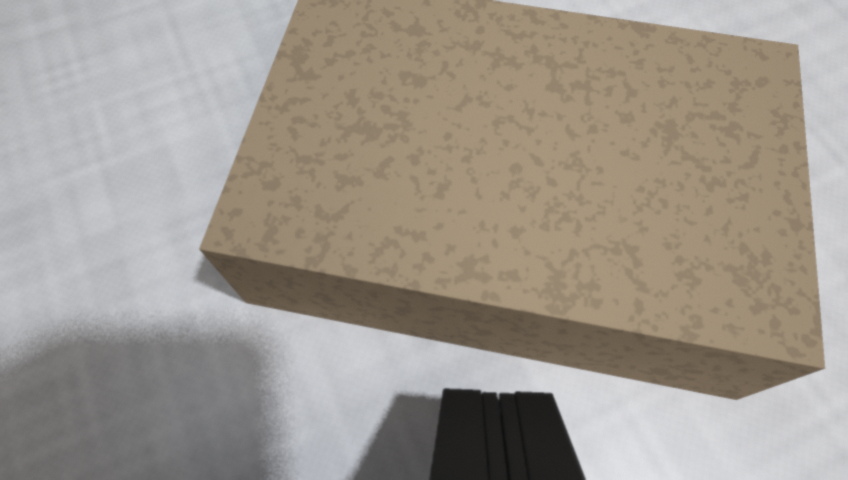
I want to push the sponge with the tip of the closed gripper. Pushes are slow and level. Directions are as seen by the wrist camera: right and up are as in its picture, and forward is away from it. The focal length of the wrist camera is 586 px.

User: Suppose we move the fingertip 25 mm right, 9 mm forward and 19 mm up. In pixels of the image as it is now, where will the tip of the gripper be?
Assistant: [637, 297]

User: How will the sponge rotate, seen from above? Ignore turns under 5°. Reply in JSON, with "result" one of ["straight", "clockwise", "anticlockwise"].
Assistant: {"result": "anticlockwise"}
